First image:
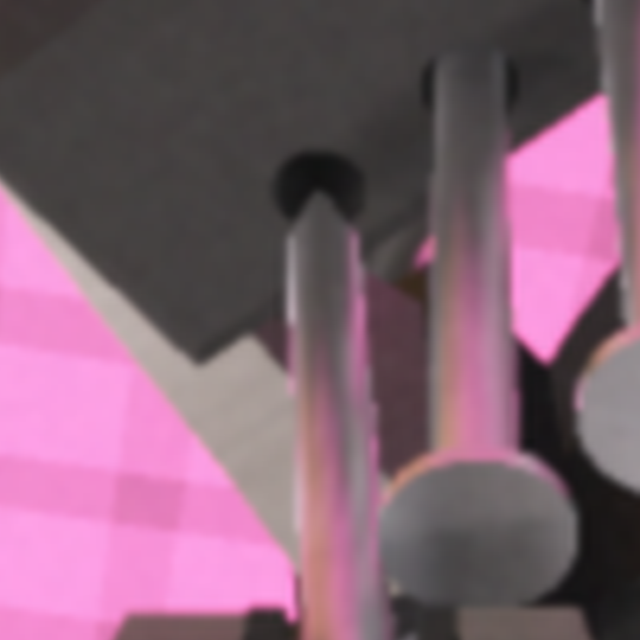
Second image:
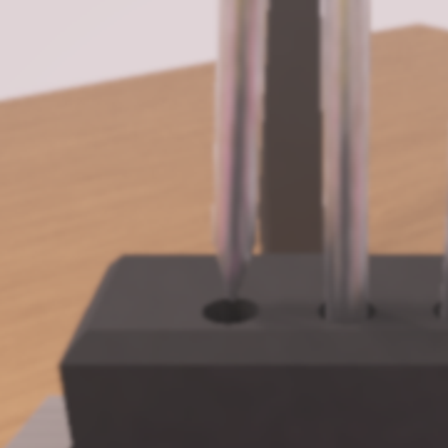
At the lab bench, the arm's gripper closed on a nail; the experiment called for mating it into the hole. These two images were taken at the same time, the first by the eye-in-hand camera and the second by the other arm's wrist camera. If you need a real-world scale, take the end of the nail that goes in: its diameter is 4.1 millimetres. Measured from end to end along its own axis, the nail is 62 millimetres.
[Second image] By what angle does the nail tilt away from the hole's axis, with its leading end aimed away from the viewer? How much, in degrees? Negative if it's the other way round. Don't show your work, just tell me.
+1.0

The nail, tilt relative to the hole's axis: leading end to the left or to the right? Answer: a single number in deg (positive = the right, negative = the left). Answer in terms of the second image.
-5.0
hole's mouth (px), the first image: (319, 190)
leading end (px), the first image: (318, 195)
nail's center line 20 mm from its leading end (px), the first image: (331, 380)
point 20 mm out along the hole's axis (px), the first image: (305, 390)
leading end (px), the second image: (232, 299)
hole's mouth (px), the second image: (231, 310)
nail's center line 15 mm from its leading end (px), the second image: (237, 150)
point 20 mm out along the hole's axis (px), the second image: (217, 106)
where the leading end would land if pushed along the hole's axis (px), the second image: (233, 309)
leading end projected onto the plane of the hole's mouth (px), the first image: (319, 186)
